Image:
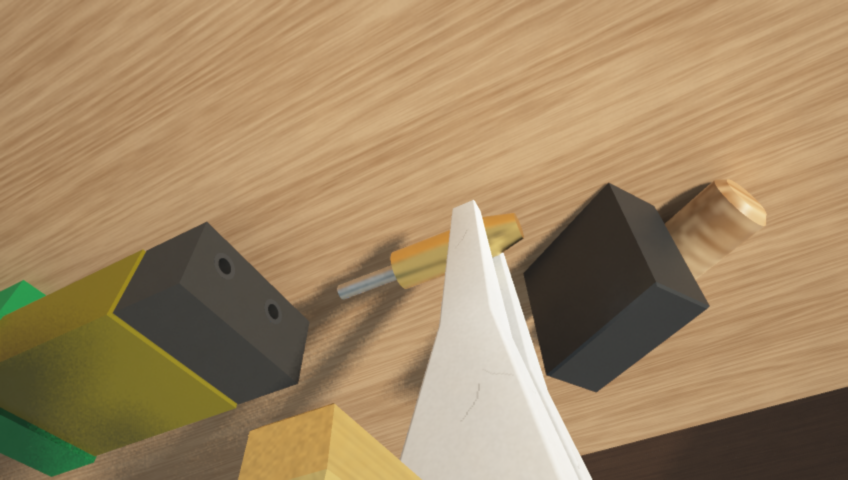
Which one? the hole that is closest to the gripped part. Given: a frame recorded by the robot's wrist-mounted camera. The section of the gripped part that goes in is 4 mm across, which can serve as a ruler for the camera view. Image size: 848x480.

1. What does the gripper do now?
Move the gripped part 1.9 mm toward the top of the picture and 3.4 mm to the near side. Then push it straight in.
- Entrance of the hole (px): (273, 311)
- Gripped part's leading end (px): (339, 293)
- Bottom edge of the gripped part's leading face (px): (341, 298)
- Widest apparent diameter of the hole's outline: 16 px
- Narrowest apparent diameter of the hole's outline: 9 px
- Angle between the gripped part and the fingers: 90°
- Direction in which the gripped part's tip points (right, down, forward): [-0.89, 0.35, 0.29]
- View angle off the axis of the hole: 56°
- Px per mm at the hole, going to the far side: 2.2
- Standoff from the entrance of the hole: 18.4 mm
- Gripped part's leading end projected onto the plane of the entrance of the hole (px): (282, 315)
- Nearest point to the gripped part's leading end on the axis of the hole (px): (331, 288)
